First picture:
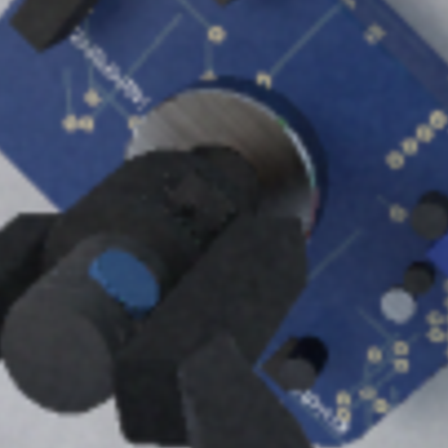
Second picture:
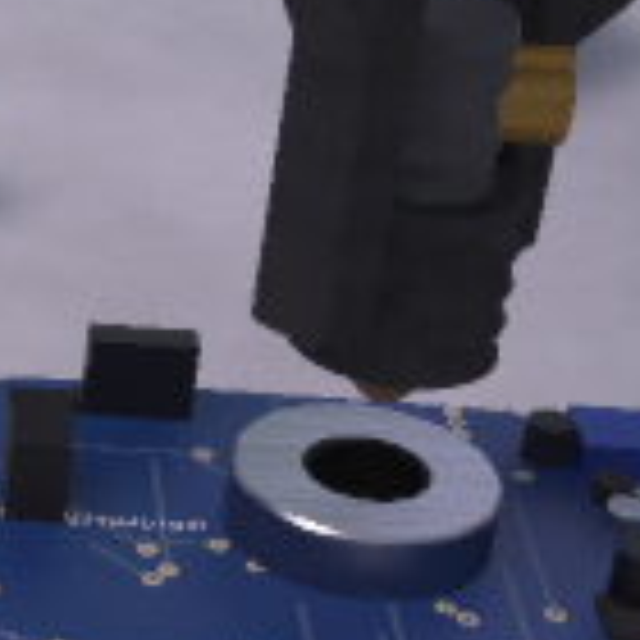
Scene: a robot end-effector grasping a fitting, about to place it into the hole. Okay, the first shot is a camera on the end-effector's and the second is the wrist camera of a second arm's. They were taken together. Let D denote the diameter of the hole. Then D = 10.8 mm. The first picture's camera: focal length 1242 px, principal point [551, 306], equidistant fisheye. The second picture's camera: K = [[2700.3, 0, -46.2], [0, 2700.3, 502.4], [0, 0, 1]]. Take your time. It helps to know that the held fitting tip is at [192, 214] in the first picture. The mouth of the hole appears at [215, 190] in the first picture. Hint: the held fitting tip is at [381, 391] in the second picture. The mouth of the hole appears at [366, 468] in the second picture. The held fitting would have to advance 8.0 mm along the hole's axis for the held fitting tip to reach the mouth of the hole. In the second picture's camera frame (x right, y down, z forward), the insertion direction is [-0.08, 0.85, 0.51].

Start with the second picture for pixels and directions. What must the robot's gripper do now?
It's lined up and straight, so slide it straight in.
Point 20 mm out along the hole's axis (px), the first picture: [153, 255]
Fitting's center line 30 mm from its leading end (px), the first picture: [82, 329]
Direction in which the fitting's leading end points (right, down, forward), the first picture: [0.09, -0.42, 0.90]
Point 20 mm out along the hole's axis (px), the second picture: [403, 270]
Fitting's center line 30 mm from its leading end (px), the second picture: [438, 77]
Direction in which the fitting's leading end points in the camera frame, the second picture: [-0.08, 0.85, 0.51]
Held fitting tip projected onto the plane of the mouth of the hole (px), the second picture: [367, 468]
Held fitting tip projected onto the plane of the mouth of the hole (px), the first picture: [215, 191]

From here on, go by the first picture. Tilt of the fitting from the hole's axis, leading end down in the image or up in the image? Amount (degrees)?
0 degrees
